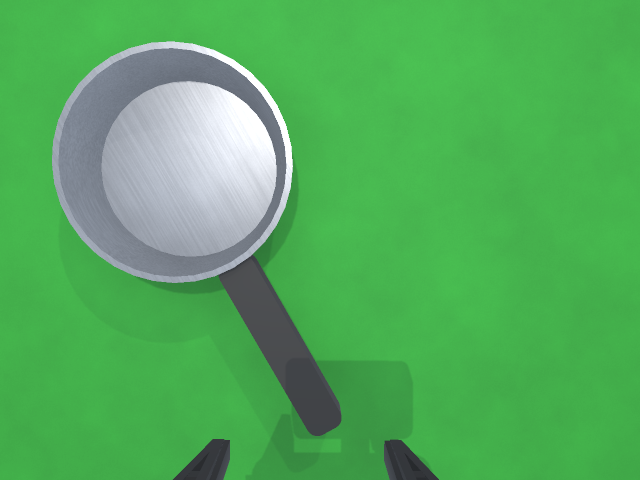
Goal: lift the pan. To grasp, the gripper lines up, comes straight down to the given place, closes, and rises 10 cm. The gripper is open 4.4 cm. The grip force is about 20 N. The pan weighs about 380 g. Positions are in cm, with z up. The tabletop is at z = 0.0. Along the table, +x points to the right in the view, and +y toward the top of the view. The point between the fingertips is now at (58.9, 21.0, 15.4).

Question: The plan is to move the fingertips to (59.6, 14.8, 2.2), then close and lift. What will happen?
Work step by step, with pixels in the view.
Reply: Open fingertips: (284, 425) and (356, 425)
Their height above the table: 2.2 cm
Way in: clear.
The fingers overlap it by 0.9 cm from their tips.
They meet a corner or a slope.
That's too steep for friction to hold.
Answer: It slips out as the fingers close.

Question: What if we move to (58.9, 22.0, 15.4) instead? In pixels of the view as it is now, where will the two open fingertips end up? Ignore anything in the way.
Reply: (229, 414) and (384, 415)

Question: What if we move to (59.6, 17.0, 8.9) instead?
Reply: (275, 453) and (373, 454)
